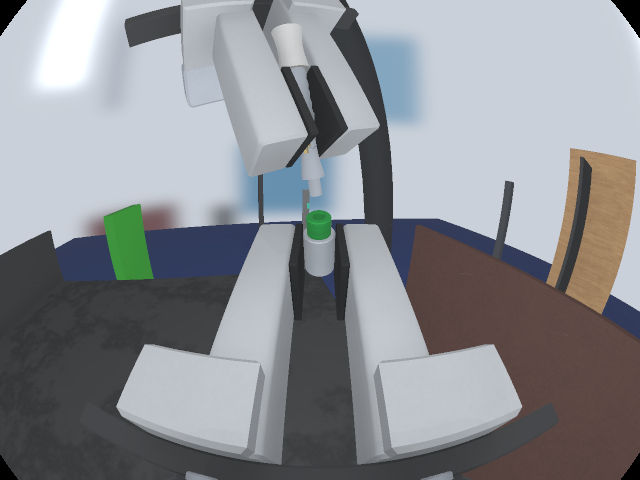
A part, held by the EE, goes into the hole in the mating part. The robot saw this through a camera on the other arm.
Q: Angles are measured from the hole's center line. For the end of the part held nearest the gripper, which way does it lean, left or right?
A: left
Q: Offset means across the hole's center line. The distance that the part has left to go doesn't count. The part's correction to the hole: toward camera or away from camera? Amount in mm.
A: Toward camera, 1 mm.
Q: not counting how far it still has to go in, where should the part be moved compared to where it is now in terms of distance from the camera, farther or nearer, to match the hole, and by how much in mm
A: nearer, 1 mm
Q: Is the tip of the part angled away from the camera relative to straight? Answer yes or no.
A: no
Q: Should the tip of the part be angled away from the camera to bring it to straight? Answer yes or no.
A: yes
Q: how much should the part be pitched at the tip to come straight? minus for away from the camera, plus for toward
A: -16°
